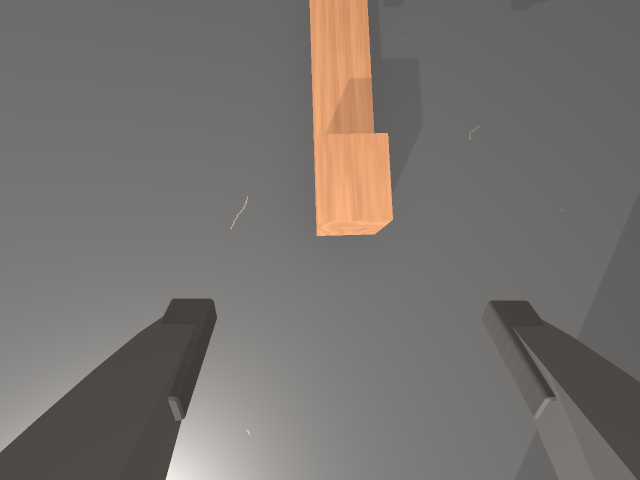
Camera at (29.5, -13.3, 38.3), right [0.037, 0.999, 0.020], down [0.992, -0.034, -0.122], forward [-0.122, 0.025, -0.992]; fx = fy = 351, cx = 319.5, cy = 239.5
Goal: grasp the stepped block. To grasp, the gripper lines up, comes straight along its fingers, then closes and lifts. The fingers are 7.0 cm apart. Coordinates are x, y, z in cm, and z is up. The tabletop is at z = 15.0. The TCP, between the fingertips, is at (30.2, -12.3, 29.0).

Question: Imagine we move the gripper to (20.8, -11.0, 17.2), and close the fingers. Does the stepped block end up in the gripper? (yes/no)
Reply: yes
